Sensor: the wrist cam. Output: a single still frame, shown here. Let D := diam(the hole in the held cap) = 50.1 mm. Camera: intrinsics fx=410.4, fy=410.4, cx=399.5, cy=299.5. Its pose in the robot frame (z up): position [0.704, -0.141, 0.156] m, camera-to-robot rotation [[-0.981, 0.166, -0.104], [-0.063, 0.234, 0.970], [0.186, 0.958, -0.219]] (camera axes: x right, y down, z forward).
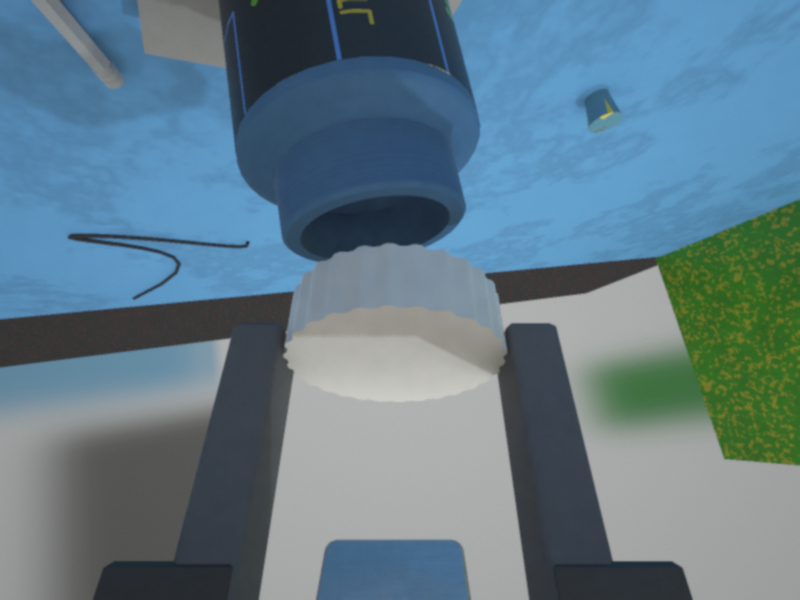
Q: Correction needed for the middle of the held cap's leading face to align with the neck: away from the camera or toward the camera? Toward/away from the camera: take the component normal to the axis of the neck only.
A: Toward
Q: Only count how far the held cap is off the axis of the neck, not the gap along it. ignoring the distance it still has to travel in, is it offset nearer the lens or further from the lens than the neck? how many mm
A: further from the lens, 6 mm
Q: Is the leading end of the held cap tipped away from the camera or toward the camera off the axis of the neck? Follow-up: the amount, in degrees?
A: Away, 21°
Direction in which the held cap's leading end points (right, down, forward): [0.00, -0.83, 0.55]
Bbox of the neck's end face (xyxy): [286, 187, 462, 263]
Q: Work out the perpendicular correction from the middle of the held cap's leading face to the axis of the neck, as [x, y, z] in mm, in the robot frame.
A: [1.8, -5.9, 0.0]
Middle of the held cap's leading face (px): (395, 310)
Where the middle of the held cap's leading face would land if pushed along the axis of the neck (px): (382, 240)
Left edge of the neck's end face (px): (289, 248)
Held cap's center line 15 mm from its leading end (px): (395, 360)
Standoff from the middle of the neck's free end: 21 mm
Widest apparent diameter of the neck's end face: 179 px
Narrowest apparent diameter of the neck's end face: 70 px
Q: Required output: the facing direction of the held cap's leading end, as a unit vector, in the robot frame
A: [-0.20, 0.34, -0.92]
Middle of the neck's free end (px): (376, 232)
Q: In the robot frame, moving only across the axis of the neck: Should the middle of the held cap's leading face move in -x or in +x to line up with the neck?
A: +x
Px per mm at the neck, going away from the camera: 1.4
